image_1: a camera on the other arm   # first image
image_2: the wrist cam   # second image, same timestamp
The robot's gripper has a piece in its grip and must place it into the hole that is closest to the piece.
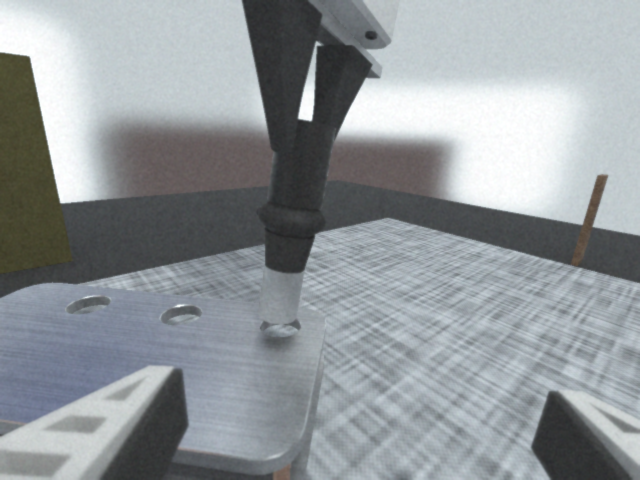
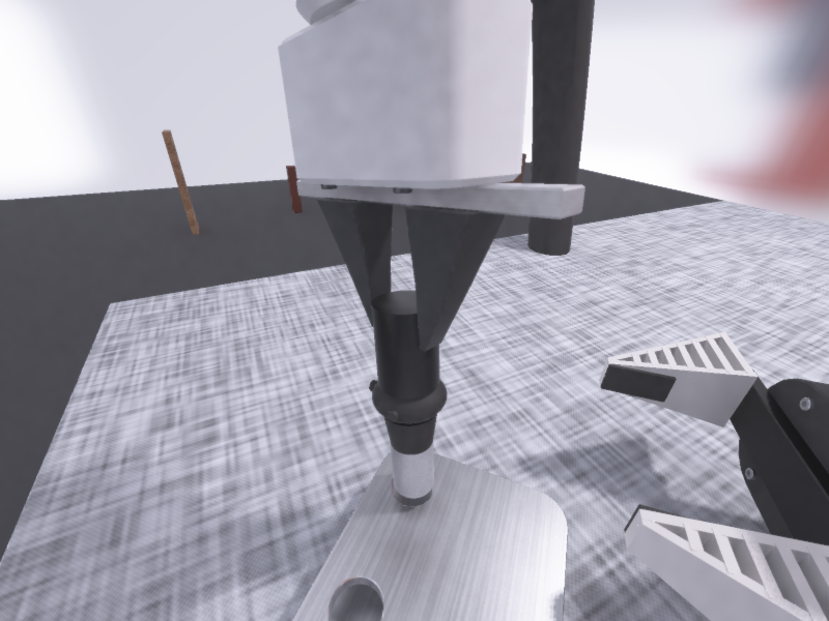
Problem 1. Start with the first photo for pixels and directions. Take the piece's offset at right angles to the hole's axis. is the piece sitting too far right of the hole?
no
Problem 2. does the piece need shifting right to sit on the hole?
yes
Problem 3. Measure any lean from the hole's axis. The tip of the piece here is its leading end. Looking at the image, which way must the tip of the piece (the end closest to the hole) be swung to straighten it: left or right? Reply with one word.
right
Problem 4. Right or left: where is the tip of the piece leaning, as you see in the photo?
left
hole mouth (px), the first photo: (280, 325)
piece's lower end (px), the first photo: (277, 315)
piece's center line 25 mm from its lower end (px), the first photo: (285, 262)
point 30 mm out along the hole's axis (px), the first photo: (280, 264)
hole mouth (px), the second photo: (412, 486)
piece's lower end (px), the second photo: (413, 481)
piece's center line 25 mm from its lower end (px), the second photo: (411, 435)
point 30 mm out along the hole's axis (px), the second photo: (413, 440)
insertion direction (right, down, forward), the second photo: [-0.02, 0.86, 0.52]
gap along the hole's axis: 5.6 mm
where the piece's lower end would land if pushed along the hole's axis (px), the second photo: (413, 489)
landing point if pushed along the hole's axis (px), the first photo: (277, 326)
